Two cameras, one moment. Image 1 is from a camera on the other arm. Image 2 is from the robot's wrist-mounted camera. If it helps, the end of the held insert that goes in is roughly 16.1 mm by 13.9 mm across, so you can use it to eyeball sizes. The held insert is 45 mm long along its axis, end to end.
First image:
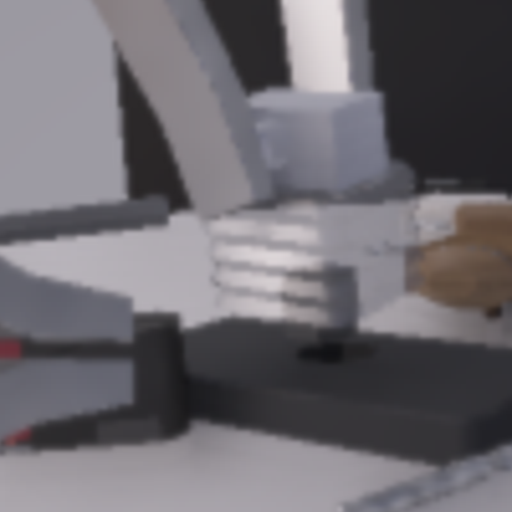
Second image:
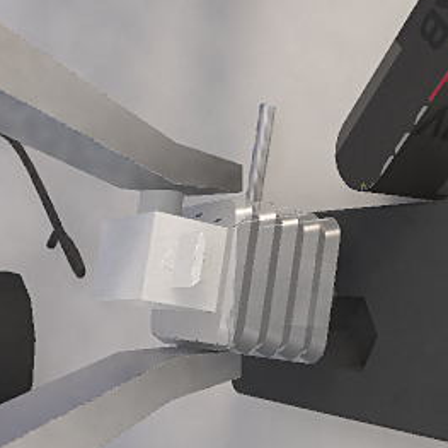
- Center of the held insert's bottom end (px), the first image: (323, 328)
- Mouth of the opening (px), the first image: (336, 352)
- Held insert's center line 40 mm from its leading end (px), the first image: (300, 127)
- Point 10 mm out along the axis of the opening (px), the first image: (333, 303)
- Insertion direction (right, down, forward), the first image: [0.08, 0.97, 0.22]
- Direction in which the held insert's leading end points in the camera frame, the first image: [0.13, 0.93, 0.35]
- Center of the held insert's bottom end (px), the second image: (316, 295)
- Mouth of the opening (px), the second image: (349, 333)
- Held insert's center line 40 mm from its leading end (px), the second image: (146, 262)
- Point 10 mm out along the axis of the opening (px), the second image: (313, 333)
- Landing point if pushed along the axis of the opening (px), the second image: (340, 296)
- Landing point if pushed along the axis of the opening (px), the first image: (325, 363)
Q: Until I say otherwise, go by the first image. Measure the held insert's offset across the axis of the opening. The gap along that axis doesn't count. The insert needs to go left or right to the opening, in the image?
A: Right
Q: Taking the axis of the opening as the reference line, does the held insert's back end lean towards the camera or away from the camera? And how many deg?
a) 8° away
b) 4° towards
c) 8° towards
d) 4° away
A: c
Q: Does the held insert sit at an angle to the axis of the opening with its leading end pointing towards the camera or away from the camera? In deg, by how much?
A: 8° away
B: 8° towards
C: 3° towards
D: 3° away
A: A
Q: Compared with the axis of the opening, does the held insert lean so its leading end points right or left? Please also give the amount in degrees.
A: Right, 3°
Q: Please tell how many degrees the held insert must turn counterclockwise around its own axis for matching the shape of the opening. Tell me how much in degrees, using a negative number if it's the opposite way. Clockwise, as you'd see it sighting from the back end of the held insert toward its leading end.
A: -1
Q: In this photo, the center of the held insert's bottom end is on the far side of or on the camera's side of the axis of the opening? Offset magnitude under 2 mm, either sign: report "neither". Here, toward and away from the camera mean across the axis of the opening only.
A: Camera's side
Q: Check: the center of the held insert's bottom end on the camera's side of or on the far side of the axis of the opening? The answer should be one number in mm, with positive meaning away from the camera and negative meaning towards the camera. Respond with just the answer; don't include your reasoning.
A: -8.4
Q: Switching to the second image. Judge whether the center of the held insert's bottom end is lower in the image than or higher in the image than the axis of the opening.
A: Higher
